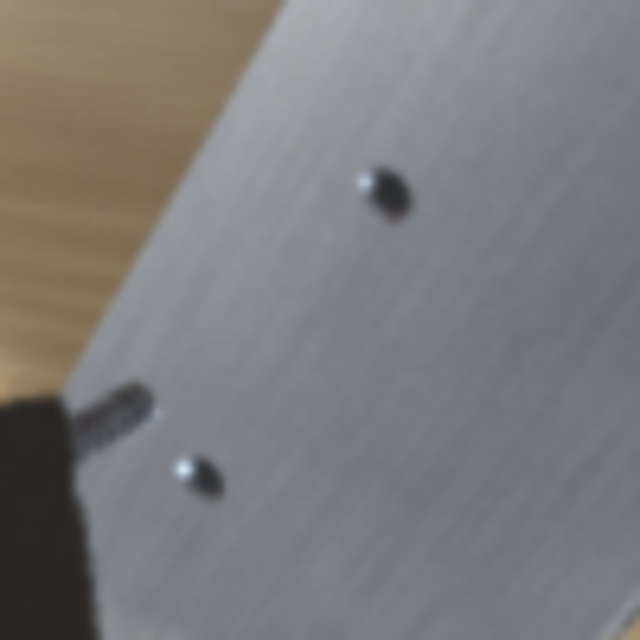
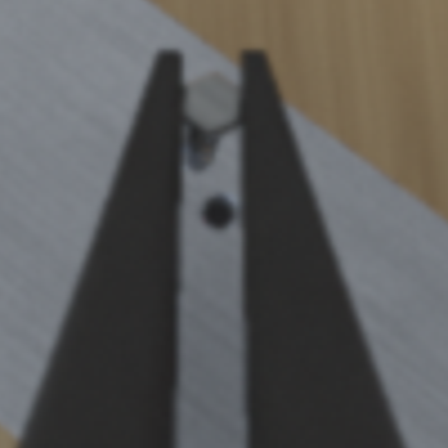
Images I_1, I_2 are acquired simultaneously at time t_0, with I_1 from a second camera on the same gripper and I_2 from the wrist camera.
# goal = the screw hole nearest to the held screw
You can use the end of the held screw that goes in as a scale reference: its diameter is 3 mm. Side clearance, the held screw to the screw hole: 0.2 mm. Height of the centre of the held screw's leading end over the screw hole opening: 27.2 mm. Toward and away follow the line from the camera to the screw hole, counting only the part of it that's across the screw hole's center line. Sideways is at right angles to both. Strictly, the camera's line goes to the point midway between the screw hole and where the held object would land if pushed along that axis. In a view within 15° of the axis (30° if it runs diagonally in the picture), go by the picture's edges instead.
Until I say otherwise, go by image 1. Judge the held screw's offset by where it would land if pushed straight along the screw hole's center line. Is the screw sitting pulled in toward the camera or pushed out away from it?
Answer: Pushed out away from the camera, 2 mm.
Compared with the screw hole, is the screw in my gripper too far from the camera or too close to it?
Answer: It's too far from the camera.
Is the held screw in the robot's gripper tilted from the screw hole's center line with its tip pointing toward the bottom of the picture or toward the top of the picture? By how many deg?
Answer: Down, 3.9°
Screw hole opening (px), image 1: (386, 194)
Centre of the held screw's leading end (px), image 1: (141, 401)
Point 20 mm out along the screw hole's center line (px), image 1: (211, 321)
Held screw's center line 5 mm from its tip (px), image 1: (88, 433)
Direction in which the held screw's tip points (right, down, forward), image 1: [0.67, -0.27, 0.69]
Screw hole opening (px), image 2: (219, 211)
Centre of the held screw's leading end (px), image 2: (196, 156)
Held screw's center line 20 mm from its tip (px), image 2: (212, 104)
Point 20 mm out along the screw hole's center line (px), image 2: (219, 175)
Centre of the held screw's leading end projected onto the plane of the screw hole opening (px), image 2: (198, 207)
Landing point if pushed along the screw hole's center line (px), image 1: (385, 221)
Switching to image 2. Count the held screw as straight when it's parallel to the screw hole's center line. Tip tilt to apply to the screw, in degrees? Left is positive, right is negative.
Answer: -3.9°
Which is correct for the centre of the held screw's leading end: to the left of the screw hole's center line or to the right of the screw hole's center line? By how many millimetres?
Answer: Left, 2 mm
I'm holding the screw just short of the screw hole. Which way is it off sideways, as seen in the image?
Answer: Left.
